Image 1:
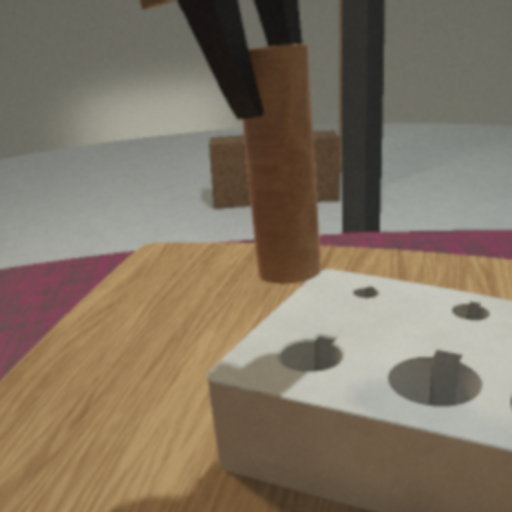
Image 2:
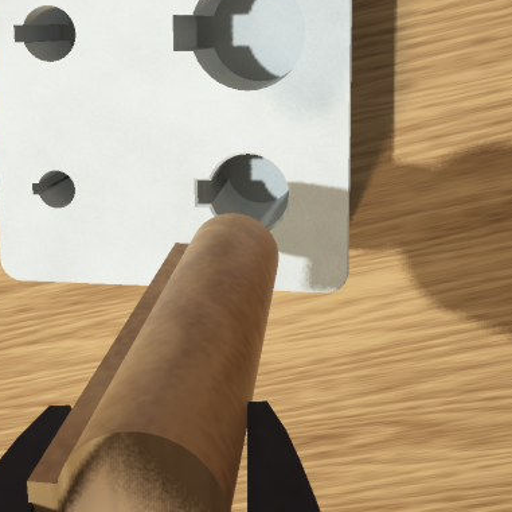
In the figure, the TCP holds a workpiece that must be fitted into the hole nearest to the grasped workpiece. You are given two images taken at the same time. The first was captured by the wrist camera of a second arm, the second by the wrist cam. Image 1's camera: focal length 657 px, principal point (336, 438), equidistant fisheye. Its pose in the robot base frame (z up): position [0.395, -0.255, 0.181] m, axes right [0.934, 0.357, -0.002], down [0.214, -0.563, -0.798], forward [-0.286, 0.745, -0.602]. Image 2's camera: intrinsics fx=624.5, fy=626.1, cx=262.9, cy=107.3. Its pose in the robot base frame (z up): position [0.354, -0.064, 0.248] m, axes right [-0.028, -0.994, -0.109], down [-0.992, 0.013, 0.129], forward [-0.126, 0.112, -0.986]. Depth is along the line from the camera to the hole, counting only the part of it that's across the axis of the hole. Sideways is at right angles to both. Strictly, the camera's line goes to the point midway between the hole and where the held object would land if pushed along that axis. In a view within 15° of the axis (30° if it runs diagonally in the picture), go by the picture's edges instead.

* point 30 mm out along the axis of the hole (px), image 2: (234, 221)
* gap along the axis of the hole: 36.5 mm
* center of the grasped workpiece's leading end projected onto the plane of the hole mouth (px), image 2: (250, 216)
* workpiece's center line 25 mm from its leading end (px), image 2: (218, 298)
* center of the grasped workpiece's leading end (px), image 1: (289, 271)
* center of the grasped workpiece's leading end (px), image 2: (234, 256)

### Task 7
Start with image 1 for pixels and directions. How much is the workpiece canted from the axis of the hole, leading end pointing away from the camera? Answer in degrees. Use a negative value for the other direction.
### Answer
-1

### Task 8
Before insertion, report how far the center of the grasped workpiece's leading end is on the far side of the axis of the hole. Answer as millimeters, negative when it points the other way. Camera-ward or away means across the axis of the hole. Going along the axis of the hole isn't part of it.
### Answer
+2.7

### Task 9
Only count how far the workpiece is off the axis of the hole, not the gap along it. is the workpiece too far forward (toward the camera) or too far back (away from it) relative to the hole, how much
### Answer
too far back, 2.7 mm
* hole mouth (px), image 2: (248, 193)
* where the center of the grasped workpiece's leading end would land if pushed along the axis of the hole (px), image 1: (293, 351)
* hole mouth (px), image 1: (311, 354)
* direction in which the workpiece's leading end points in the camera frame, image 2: [0.11, -0.18, 0.98]
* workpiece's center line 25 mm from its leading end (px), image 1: (284, 211)
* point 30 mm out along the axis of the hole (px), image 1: (309, 288)
